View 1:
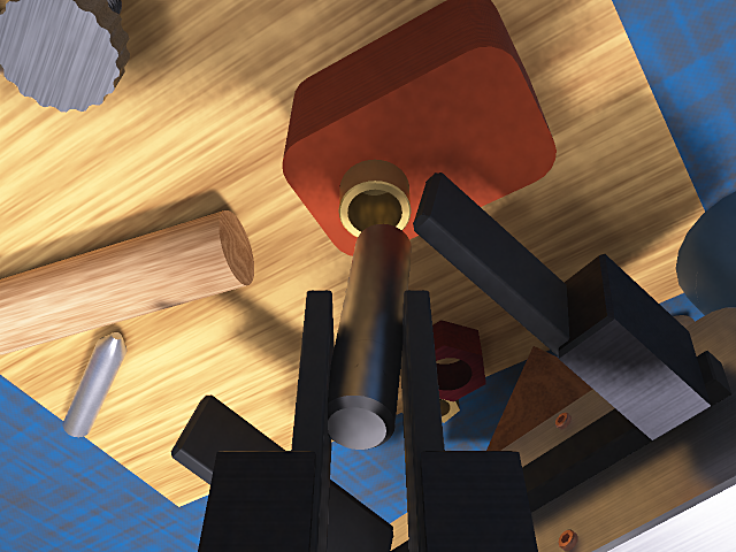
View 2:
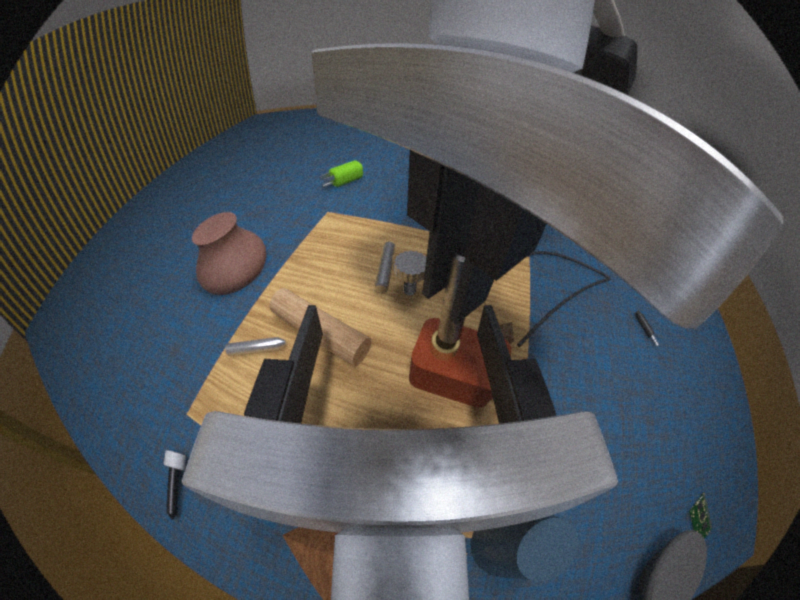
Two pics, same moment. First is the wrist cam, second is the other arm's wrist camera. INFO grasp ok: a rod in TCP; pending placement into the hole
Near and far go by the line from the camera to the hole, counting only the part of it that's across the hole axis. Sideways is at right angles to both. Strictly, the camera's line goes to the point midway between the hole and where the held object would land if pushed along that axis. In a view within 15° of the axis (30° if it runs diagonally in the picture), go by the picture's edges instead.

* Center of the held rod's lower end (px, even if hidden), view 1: (384, 244)
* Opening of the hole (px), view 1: (374, 212)
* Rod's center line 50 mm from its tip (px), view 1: (362, 388)
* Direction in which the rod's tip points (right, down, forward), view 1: [0.10, -0.57, 0.81]
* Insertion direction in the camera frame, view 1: [0.00, -0.62, 0.78]
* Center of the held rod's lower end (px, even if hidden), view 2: (448, 335)
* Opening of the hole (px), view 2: (446, 340)
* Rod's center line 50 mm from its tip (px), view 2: (462, 268)
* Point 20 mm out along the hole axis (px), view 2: (451, 322)
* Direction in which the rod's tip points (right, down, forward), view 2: [0.00, 0.70, 0.71]
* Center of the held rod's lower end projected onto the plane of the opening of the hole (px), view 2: (446, 344)
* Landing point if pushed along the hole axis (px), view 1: (383, 219)
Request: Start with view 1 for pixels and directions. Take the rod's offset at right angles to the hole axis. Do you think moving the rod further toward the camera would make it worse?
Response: No
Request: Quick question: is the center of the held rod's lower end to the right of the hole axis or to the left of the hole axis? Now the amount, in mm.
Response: Right, 2.1 mm
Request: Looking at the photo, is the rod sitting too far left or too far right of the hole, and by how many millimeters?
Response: Too far right, 2.1 mm
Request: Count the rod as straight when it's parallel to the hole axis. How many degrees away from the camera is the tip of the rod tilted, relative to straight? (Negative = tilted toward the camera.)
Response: 4°
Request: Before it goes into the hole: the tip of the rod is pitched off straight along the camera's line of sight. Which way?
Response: Away from the lens
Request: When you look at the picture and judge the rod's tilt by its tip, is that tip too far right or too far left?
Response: The tip is too far right.
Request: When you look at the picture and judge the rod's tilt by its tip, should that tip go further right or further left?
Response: The tip should go further left.
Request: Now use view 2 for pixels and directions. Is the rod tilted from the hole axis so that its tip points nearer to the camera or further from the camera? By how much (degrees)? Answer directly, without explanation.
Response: Nearer, 6°
